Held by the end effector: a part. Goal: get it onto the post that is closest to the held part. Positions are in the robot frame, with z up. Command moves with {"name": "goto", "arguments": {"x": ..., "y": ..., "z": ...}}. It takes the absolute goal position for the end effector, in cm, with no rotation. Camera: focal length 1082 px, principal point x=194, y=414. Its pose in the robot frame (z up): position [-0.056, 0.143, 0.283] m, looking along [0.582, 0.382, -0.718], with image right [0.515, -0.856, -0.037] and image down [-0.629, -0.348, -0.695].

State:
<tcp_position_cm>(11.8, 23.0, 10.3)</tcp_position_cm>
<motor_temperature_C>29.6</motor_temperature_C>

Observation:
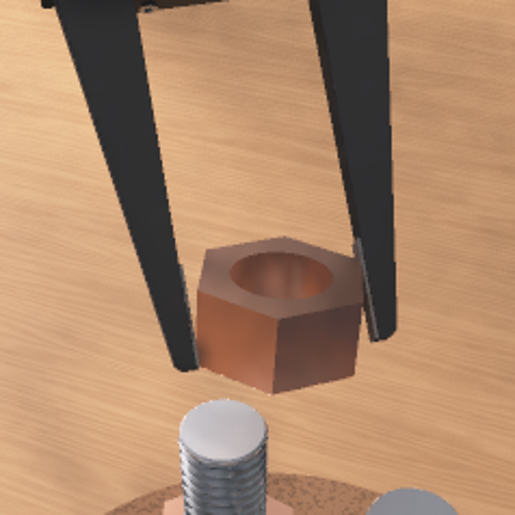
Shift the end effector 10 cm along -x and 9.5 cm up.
{"name": "goto", "arguments": {"x": 1.8, "y": 23.0, "z": 19.8}}
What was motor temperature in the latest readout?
29.6 C
